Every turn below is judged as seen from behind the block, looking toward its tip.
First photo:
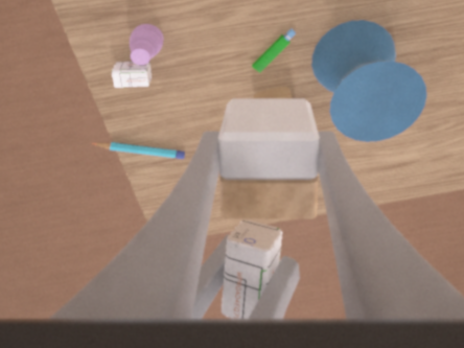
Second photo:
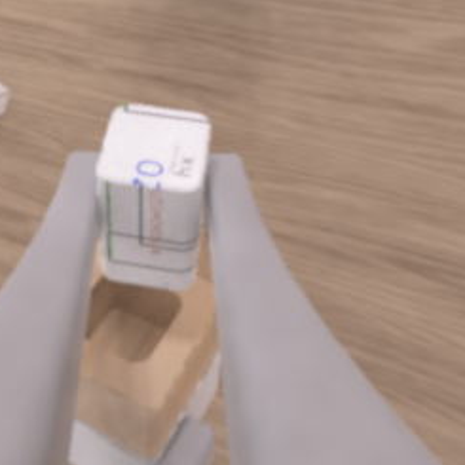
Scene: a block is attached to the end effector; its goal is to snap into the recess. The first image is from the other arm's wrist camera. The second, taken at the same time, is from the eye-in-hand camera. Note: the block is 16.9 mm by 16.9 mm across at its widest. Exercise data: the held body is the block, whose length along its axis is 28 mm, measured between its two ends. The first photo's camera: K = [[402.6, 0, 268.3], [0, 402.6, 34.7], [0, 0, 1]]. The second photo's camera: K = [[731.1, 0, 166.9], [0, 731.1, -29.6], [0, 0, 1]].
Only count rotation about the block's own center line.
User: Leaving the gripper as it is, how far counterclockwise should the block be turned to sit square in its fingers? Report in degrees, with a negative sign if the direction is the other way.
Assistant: 9
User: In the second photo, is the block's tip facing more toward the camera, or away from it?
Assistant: Away
